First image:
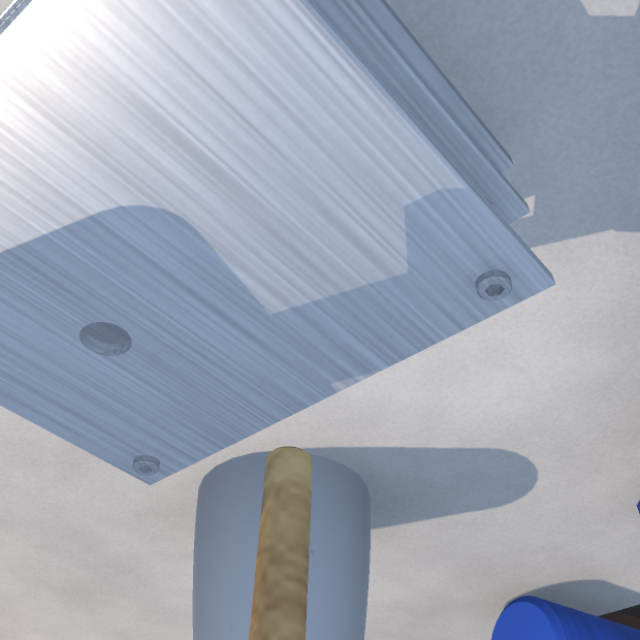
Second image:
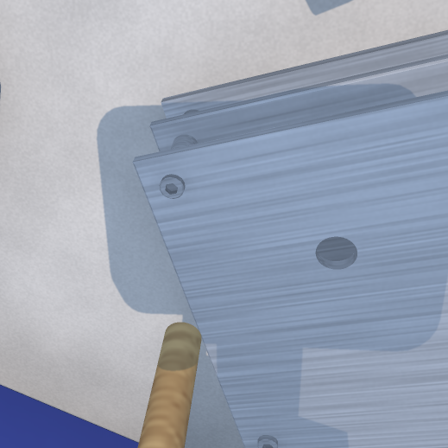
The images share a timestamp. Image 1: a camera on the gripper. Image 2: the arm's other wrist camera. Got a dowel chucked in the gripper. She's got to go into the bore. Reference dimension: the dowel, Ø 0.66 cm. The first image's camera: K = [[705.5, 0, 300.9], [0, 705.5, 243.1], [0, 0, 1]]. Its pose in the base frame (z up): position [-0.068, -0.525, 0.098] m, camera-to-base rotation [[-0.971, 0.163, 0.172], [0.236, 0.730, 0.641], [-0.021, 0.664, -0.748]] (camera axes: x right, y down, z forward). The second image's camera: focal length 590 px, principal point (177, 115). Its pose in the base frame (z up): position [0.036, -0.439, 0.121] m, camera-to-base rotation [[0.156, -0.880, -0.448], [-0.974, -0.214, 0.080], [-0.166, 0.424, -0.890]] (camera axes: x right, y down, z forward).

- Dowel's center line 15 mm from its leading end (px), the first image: (282, 564)
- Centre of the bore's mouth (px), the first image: (105, 339)
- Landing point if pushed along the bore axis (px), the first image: (291, 417)
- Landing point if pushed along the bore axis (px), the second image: (189, 307)
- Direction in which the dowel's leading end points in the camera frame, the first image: [0.05, -0.66, 0.75]
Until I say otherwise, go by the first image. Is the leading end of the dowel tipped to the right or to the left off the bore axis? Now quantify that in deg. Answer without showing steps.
1.6 degrees right
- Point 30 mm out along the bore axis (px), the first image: (37, 567)
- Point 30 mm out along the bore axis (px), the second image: (354, 406)
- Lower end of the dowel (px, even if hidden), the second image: (183, 334)
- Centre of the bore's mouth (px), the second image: (336, 253)
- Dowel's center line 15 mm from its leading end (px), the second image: (169, 406)
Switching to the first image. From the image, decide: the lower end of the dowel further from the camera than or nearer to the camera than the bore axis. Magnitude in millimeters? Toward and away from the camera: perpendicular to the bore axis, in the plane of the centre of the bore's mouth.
12.1 mm further
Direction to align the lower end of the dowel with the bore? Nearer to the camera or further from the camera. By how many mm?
12.1 mm nearer
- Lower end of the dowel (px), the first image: (289, 457)
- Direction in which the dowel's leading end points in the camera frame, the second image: [0.15, -0.40, 0.90]
